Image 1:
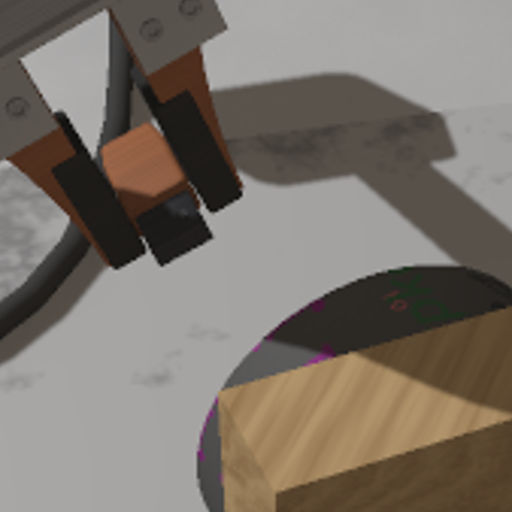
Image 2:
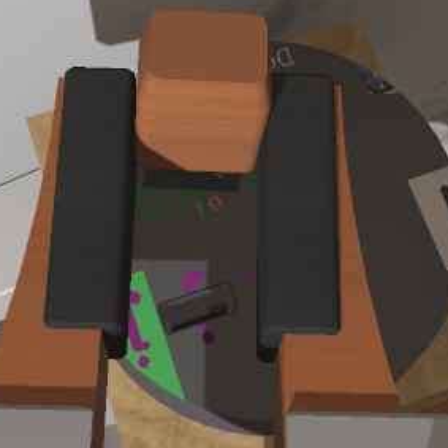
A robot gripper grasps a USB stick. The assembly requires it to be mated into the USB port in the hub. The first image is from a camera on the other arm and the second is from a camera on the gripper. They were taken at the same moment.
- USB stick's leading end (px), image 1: (183, 245)
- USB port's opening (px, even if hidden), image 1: (287, 400)
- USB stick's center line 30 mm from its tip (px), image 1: (138, 159)
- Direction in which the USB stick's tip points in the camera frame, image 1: [0.38, 0.70, -0.61]
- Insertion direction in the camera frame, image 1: [0.42, 0.69, -0.59]
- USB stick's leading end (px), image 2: (191, 173)
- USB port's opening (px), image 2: (198, 307)
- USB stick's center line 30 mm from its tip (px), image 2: (205, 65)
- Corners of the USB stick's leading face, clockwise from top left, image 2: (144, 155), (238, 159), (238, 192), (143, 188)
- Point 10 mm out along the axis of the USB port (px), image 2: (198, 292)
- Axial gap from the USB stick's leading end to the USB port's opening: 52.1 mm
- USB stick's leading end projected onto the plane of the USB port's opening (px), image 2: (188, 282)
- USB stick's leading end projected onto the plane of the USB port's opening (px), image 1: (286, 419)

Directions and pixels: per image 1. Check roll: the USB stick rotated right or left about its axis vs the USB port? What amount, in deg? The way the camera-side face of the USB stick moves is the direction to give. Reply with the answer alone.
Left, 20°

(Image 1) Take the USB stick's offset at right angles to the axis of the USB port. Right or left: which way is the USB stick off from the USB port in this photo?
It's off to the left.

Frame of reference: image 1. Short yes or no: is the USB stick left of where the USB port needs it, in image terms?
Yes

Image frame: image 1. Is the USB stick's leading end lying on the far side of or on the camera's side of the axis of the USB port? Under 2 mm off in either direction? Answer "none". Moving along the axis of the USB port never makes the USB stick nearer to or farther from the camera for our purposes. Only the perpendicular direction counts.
Far side

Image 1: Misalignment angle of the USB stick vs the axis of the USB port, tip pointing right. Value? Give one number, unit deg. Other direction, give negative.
-2
